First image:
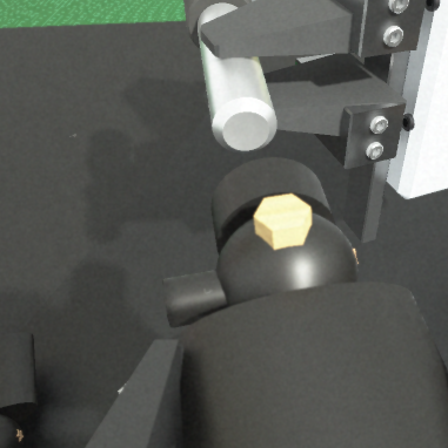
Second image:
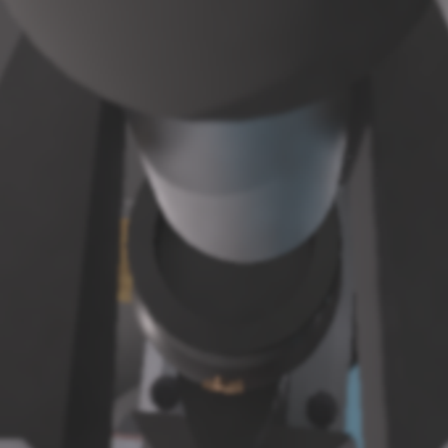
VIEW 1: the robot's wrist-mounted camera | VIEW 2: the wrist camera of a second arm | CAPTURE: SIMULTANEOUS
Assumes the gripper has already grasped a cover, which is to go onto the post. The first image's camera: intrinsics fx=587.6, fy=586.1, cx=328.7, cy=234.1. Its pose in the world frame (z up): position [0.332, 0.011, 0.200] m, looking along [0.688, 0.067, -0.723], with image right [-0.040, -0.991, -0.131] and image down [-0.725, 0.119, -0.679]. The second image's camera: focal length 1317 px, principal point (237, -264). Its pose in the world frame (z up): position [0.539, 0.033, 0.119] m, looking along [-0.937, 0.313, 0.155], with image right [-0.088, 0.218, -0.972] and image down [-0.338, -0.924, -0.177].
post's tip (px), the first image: (246, 131)
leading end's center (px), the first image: (267, 203)
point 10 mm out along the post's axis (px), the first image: (252, 159)
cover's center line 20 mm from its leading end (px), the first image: (289, 283)
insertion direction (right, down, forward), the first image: [-0.22, -0.68, 0.70]
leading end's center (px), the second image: (233, 237)
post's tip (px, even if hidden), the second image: (246, 168)
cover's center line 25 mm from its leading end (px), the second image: (236, 280)
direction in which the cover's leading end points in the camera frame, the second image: [-0.01, -0.51, -0.86]
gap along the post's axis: 25.9 mm
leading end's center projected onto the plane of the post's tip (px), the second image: (224, 178)
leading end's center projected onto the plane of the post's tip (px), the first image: (249, 124)
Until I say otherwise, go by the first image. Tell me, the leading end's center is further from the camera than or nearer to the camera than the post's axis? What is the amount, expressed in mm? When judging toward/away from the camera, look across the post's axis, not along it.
1.5 mm nearer
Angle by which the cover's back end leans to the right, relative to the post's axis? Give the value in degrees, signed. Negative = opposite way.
1.1
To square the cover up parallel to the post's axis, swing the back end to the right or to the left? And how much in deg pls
1.1° left
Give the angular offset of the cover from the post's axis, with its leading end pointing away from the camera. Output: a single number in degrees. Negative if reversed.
0.7
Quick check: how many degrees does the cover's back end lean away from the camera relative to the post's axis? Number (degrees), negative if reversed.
-0.7
